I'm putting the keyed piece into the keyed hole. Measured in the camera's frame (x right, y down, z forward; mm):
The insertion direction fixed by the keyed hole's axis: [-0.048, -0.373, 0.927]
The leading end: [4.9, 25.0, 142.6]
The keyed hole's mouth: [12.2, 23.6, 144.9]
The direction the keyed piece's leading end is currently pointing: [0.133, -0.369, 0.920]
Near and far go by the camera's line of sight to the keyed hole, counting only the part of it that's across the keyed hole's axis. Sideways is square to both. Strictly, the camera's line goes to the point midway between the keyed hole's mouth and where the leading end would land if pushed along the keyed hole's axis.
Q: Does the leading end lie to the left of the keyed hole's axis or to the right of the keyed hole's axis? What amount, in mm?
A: 7.4 mm left
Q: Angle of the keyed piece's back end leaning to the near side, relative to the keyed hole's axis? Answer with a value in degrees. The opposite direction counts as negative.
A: 2
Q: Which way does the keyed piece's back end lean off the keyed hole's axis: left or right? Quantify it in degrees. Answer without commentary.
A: 10 deg left
